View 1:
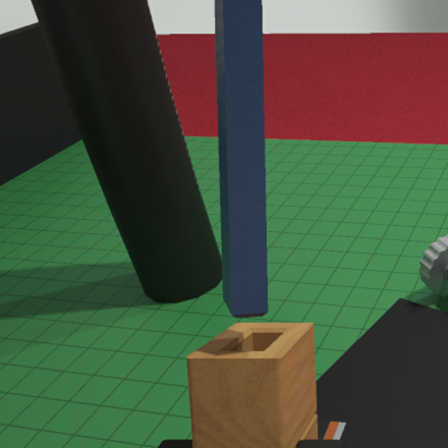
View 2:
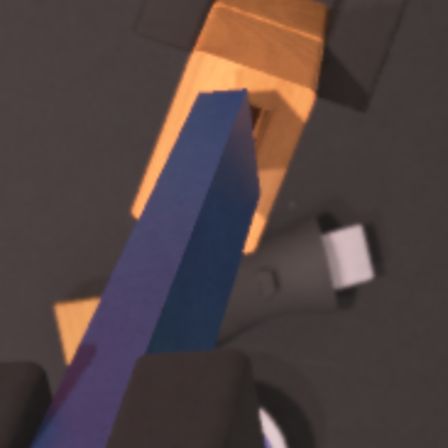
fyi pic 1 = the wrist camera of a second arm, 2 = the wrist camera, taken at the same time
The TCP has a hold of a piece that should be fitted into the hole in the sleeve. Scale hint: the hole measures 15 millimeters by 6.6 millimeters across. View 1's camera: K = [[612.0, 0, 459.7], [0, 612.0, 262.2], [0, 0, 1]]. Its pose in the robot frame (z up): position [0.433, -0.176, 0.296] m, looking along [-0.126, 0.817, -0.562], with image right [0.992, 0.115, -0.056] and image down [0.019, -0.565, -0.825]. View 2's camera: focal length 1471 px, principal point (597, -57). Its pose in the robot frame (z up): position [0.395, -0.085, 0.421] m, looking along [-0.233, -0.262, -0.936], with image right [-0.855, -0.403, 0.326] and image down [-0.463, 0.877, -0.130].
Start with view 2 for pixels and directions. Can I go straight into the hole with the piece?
Not yet. Turn the piece 26° clockwise, as seen from its rear end. Move the piece 5.1 mm further from the camera. Then slide it straight in.
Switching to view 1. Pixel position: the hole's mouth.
(256, 338)
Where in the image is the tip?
(244, 309)
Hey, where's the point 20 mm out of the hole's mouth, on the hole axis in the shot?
(250, 236)
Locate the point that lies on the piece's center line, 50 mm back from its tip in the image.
(237, 25)
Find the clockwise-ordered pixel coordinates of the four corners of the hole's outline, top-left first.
(224, 350), (252, 328), (284, 328), (260, 350)
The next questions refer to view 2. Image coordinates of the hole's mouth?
(223, 154)
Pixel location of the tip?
(231, 141)
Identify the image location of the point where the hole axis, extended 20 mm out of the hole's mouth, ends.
(202, 221)
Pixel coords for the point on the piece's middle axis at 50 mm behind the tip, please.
(152, 346)
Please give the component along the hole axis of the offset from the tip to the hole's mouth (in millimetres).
7.0 mm
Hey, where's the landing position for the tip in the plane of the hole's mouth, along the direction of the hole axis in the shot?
(237, 120)
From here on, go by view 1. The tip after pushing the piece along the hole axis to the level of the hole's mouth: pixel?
(246, 346)
